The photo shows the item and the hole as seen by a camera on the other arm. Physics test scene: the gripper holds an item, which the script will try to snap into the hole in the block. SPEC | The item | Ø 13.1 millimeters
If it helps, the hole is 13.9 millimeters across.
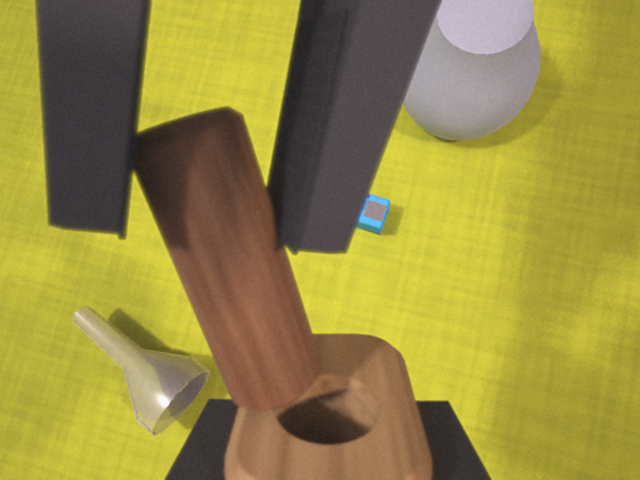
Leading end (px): (277, 380)
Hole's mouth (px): (327, 405)
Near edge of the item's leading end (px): (276, 408)
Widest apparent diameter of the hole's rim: 106 px
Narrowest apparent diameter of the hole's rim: 70 px
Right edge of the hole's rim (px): (380, 404)
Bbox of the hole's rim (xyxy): [274, 374, 381, 444]
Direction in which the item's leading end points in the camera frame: [0.25, 0.89, 0.38]
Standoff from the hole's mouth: 1.5 mm
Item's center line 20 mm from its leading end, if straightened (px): (271, 242)
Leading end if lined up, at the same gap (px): (327, 396)
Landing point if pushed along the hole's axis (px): (277, 389)
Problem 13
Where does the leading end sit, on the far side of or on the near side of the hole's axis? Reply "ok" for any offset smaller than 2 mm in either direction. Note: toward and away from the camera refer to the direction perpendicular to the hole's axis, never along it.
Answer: Far side
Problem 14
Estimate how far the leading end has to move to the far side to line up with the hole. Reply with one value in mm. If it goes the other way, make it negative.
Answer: -3.7
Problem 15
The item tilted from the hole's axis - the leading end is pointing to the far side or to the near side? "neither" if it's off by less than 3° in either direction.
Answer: Far side
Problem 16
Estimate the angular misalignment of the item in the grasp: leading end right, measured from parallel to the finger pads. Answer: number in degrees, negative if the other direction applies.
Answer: 28
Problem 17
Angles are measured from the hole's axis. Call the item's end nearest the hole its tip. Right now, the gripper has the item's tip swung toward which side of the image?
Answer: Right
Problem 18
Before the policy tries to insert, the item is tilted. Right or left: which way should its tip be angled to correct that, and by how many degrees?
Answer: Left, 15 degrees
